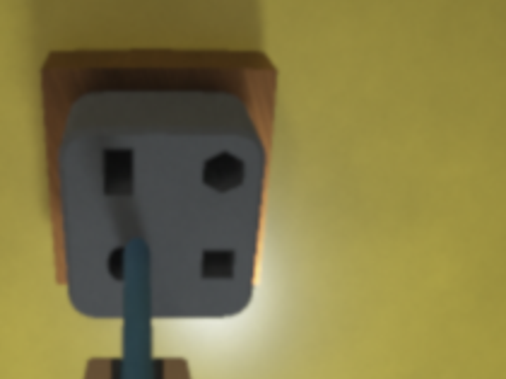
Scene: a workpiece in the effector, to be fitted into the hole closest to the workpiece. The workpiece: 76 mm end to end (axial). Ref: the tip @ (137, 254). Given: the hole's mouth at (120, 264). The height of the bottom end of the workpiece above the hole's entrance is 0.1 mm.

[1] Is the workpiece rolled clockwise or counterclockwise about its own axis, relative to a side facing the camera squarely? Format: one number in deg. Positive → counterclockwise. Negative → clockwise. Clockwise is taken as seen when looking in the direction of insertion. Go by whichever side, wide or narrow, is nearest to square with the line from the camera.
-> 0

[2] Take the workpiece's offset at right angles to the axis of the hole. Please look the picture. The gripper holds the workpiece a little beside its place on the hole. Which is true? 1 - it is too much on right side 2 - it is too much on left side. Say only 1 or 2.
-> 1

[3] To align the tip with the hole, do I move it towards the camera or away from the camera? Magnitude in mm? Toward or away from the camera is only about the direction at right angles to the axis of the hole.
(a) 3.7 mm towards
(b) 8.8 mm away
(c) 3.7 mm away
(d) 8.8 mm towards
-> c

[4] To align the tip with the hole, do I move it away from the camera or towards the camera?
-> away

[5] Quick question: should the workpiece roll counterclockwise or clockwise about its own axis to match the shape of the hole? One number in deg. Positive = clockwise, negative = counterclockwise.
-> 0
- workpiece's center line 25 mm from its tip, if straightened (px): (137, 297)
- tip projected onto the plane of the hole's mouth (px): (137, 254)
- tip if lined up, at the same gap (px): (120, 264)
